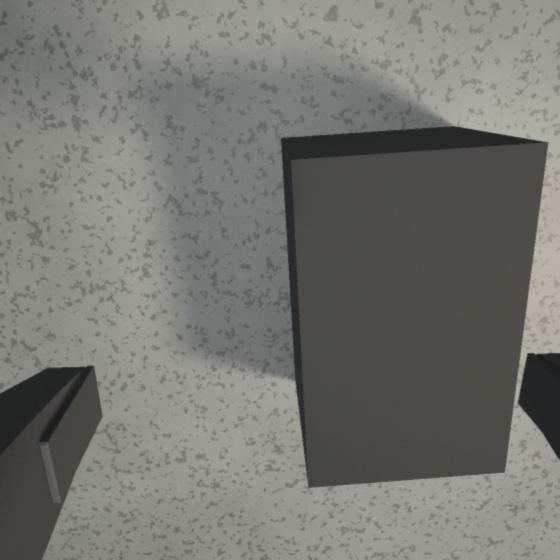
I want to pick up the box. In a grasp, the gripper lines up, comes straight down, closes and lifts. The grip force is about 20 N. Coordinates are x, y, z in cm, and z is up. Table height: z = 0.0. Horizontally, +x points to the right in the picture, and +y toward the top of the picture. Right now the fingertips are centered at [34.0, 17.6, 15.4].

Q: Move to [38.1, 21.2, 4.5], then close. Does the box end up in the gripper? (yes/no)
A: yes
